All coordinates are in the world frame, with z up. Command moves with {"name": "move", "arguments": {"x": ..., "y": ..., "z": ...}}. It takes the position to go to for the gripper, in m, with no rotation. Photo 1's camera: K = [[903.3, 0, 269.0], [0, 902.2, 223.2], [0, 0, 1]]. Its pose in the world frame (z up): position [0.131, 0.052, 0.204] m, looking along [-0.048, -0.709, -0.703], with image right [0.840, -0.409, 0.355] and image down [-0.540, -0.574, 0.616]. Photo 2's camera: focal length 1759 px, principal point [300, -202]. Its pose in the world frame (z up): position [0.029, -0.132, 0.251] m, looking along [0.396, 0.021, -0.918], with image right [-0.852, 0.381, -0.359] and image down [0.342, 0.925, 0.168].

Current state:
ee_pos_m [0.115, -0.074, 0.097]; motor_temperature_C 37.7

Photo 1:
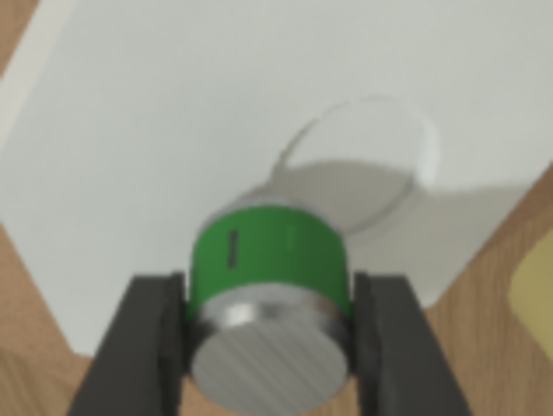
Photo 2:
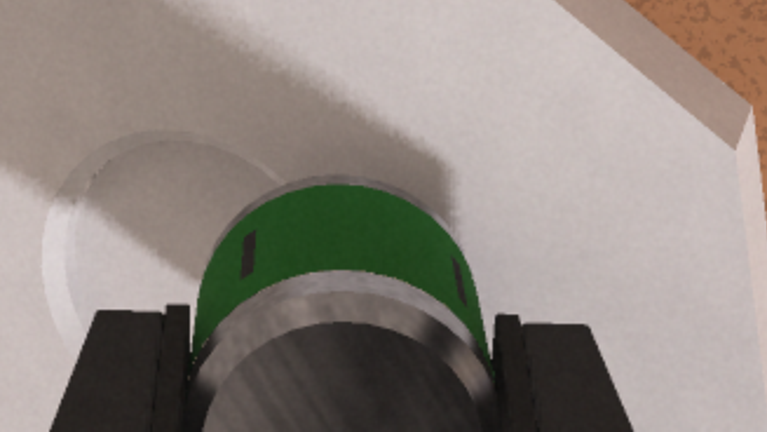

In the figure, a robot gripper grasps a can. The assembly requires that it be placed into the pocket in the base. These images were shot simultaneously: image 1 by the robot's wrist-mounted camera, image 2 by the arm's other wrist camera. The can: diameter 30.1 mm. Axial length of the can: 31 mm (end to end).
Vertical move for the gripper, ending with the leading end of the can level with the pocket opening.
{"name": "move", "arguments": {"x": 0.115, "y": -0.074, "z": 0.090}}
